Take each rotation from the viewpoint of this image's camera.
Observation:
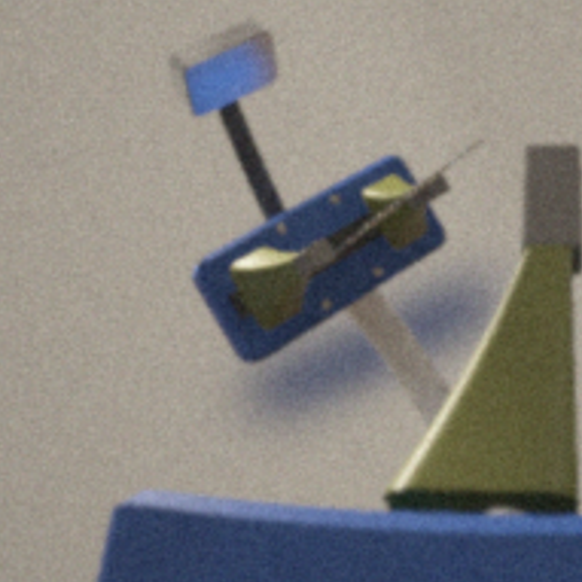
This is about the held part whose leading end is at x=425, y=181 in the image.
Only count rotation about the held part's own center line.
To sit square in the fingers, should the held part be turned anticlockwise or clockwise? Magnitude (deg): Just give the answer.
clockwise, 6 degrees
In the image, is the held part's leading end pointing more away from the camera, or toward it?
toward
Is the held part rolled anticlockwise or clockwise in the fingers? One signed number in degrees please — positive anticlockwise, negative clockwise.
6
